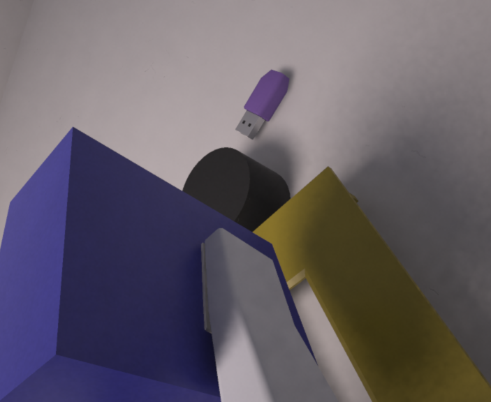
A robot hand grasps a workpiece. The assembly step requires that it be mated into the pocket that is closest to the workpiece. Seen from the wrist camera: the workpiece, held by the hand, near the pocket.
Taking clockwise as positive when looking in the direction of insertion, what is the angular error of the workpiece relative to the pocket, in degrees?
2.4°
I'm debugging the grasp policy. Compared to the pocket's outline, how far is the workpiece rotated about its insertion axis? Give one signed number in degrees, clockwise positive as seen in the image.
2.4°
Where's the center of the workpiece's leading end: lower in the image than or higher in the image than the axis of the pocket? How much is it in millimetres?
higher, 3.7 mm
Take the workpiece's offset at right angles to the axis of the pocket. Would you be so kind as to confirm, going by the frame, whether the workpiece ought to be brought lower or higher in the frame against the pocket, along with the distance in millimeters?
Lower, 3.7 mm
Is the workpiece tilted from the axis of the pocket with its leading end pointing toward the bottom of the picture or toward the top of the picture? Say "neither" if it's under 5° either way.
down
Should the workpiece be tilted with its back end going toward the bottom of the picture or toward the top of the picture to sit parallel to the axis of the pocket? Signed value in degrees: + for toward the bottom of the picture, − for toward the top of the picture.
6.8
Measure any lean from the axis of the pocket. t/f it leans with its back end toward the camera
false
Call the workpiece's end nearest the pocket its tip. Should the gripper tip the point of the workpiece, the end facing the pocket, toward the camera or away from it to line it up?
Away from it
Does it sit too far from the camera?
No.
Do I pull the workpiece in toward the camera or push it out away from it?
Push it out away from the camera, 10.0 mm.
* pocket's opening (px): x=305, y=365
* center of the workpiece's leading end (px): x=261, y=344
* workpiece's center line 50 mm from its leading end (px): x=105, y=285
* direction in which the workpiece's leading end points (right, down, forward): [0.73, 0.42, 0.54]
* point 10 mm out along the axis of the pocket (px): x=287, y=362
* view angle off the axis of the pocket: 33.2°
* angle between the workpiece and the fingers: 79.4°
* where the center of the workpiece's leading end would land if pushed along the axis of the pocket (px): x=334, y=358
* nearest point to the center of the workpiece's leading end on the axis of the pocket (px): x=231, y=354
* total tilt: 7.0°
